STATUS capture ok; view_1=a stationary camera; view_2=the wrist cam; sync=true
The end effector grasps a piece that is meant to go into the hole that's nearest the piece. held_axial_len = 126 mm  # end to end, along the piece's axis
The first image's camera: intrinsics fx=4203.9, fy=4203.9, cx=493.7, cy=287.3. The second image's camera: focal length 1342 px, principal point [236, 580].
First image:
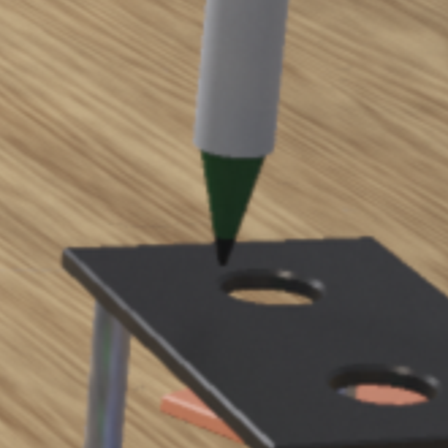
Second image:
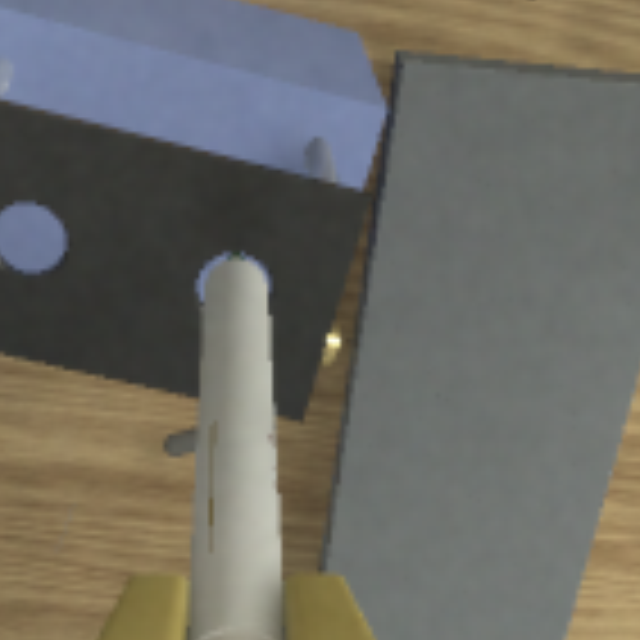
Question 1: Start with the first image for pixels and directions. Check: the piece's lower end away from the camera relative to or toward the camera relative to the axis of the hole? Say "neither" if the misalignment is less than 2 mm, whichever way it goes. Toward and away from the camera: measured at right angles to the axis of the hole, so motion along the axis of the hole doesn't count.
Toward
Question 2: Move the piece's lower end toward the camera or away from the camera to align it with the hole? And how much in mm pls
4 mm away
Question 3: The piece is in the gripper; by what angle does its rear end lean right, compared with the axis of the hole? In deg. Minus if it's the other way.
0
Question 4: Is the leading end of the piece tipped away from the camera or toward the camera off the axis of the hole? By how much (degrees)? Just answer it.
0°
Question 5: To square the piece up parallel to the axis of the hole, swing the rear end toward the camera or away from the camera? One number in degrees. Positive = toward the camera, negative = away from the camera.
0
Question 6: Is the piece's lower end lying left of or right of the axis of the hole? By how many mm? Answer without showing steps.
6 mm left
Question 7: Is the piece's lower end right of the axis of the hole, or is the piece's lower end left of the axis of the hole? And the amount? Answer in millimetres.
6 mm left
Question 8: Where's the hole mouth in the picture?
[271, 286]
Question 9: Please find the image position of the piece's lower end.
[222, 264]
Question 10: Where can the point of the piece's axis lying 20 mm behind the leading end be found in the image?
[237, 110]
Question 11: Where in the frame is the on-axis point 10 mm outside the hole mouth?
[278, 210]
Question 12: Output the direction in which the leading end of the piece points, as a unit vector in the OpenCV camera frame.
[-0.11, 0.94, 0.31]
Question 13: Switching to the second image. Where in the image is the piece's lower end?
[235, 254]
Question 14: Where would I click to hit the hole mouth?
[234, 290]
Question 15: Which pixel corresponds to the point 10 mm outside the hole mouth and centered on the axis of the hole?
[234, 312]
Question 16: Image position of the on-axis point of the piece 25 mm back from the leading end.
[235, 313]
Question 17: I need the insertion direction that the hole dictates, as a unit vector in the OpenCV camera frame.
[-0.01, -0.55, 0.83]
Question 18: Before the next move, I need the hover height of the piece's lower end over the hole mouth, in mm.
4
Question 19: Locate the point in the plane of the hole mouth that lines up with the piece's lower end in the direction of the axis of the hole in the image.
[235, 246]
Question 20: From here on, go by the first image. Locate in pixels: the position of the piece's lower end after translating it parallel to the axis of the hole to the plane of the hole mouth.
[220, 293]
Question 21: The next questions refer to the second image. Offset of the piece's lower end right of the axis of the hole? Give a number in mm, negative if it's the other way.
0
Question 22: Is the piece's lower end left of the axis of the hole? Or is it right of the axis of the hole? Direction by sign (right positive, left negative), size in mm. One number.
0
